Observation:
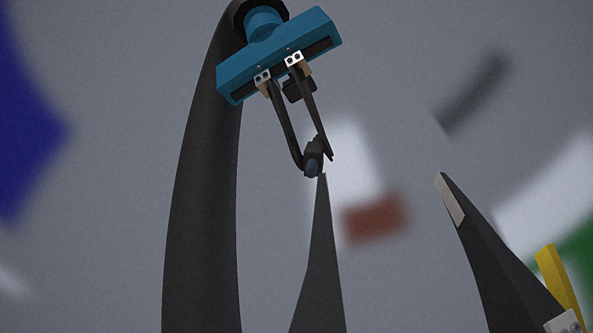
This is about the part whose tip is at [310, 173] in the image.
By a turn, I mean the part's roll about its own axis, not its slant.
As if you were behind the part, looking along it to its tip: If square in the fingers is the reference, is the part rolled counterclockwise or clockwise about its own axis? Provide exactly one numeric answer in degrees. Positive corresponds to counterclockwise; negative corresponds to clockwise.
28
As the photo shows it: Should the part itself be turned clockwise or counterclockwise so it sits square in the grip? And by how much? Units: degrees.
28° counterclockwise
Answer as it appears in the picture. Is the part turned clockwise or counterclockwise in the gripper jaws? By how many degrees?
28° clockwise
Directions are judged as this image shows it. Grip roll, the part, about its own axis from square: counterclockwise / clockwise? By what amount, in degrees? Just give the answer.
28° clockwise
